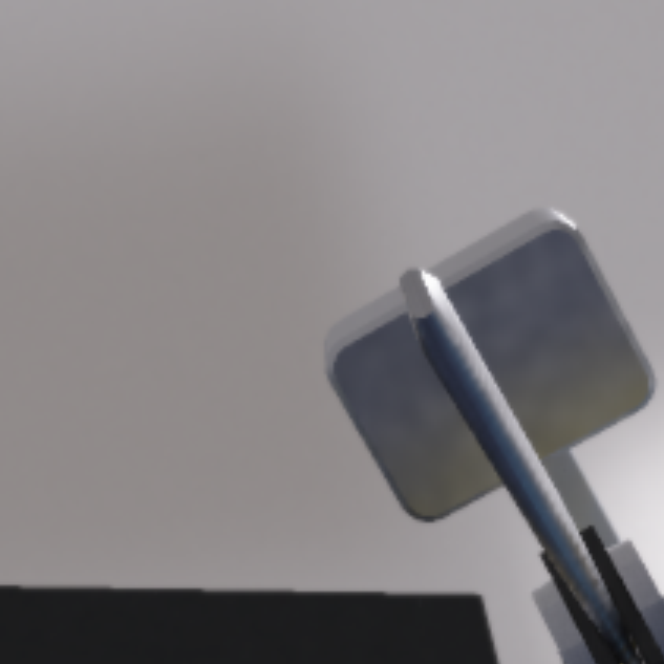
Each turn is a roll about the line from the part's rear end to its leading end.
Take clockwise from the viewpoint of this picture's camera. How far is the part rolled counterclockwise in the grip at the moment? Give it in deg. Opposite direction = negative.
-6

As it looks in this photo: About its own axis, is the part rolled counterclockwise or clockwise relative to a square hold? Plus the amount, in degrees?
6 degrees clockwise

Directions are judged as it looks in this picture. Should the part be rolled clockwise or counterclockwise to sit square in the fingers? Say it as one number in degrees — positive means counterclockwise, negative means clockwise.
6
